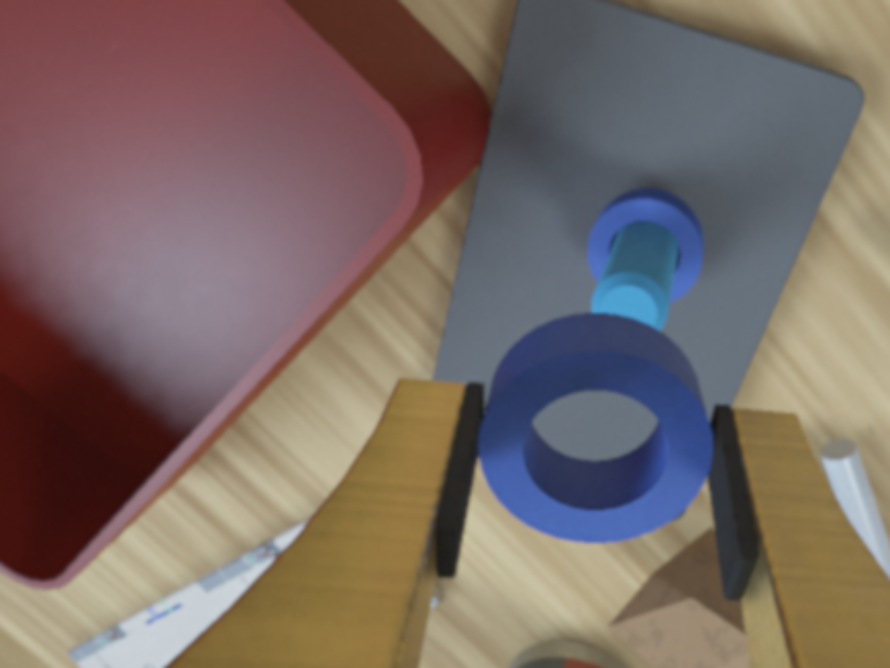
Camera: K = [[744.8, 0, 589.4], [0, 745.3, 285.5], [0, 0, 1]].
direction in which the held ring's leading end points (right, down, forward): [0.00, -0.41, 0.91]
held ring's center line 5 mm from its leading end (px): [595, 433]

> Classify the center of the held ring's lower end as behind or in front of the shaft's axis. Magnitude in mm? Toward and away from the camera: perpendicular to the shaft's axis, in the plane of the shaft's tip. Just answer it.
in front, 9 mm

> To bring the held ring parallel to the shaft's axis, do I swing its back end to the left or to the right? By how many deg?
left, 9°
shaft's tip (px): [628, 312]
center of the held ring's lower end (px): [594, 406]
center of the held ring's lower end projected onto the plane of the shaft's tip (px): [637, 262]
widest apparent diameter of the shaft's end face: 57 px
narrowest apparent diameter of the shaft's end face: 51 px
